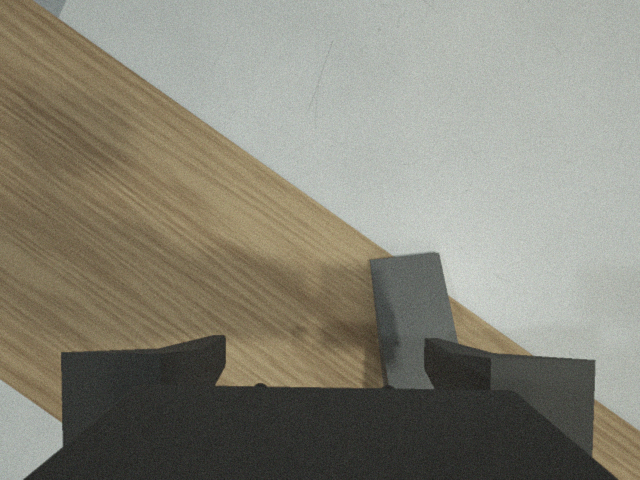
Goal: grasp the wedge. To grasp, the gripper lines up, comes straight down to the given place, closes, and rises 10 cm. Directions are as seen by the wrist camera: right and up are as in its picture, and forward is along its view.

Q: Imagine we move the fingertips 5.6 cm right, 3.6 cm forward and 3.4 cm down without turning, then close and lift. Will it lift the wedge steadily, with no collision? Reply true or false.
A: true
